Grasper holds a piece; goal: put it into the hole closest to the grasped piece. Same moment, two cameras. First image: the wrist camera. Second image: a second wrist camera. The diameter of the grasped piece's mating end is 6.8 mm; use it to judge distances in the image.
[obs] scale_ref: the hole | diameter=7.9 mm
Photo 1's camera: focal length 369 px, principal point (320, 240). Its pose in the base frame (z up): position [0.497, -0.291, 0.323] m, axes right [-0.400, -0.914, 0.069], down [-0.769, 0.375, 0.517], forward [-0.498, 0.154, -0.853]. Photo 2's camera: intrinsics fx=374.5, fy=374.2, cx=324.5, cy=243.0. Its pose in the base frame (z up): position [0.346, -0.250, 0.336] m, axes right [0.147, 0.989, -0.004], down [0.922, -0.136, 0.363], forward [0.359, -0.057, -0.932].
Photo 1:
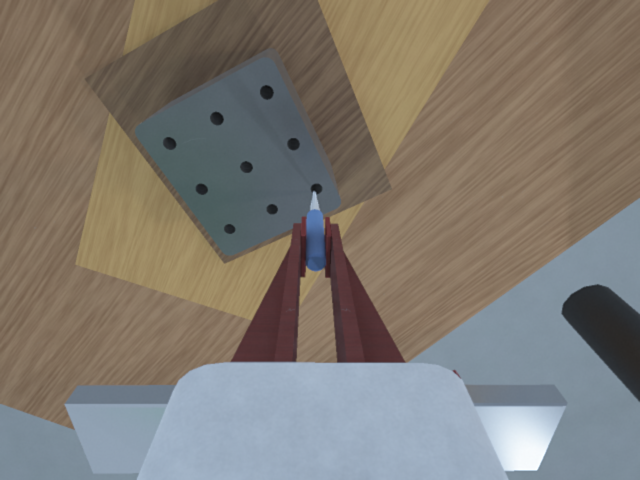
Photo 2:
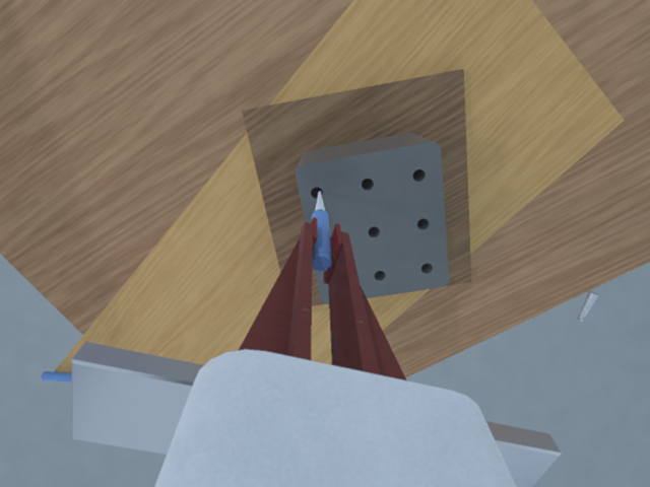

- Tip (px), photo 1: (314, 192)
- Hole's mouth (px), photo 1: (316, 188)
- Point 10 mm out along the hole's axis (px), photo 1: (317, 195)
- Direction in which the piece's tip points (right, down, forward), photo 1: [-0.02, -0.45, 0.89]
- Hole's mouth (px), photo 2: (316, 193)
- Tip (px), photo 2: (319, 192)
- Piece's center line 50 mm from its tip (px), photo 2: (320, 223)
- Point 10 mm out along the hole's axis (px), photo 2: (316, 196)
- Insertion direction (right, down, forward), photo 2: [0.00, -0.36, 0.93]
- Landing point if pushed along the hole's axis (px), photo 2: (319, 191)
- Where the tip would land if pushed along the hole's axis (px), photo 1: (314, 190)
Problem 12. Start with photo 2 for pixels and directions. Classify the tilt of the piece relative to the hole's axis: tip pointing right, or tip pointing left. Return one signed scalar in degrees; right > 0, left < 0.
-1.4
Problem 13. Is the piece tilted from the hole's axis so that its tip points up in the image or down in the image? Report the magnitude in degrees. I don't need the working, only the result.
Up, 5.2°
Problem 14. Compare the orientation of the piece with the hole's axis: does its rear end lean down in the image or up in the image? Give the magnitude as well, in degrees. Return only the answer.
Down, 5.2°
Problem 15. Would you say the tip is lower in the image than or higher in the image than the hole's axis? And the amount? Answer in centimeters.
Higher, 0.10 cm
